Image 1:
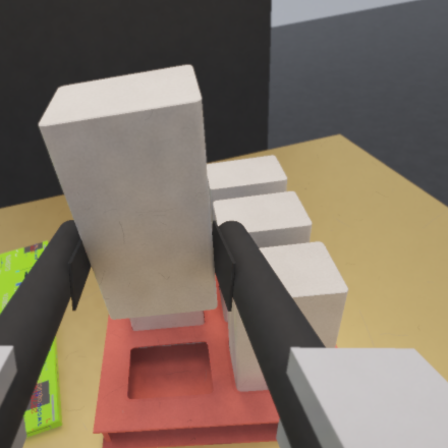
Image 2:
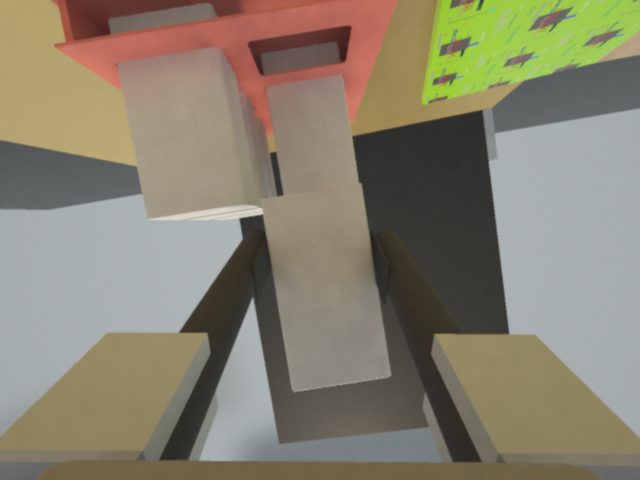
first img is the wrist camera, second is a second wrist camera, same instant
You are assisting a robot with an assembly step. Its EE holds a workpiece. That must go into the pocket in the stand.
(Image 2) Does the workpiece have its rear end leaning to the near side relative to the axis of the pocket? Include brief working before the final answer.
Leading end at (311, 195)
50 mm back along its center line: (328, 298)
If it were straight, that would be at (328, 297)
The difference has a component of 1.1 px to the near side
At about 0.54 px/mm, that's 1.1 / 0.54 = 2.0 mm
Its rear end leans asin(2.0 / 50) = 2° that way, so its leading end points to the far side
Answer: yes
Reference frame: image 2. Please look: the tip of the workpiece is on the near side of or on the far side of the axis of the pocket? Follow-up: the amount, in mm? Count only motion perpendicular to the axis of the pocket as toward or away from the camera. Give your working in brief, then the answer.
Image 2: leading end at (311, 195), pocket at (301, 55)
Image 1: leading end at (162, 286), pocket at (169, 368)
Let g be the gap along the axis, d the offset away from image 2's camera, and s the offset to the right in image 2
s ≈ -5.6 mm
In image 2 it looks 56.9 mm out along the axis: 0.89 g + 0.46 d + 0.01 s = 56.9
In image 1 it looks 33.1 mm out along the axis: 0.55 g + 0.82 d + 0.14 s = 33.1
Solving: g = 65.3 mm, d = -2.5 mm
Answer: 2.5 mm to the near side
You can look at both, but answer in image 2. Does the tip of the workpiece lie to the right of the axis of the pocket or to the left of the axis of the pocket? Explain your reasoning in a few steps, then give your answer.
Leading end at (311, 195), pocket at (301, 55)
Gap along the axis ≈ 65.2 mm
Pushed straight in, it lands at (289, 54)
Its miss has a component of 12.1 px left
Scale that way ≈ 2.15 px/mm
Offset = 12.1 / 2.15 = 5.6 mm
Answer: left
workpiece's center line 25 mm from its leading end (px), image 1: (153, 243)
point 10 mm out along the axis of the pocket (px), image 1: (166, 357)
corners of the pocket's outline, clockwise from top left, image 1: (130, 346), (207, 339), (213, 392), (126, 398)
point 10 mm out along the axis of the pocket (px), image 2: (305, 77)
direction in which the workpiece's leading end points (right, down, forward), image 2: [-0.16, -0.99, -0.03]
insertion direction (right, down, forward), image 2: [-0.16, -0.99, -0.07]
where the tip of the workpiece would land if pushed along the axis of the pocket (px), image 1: (179, 370)
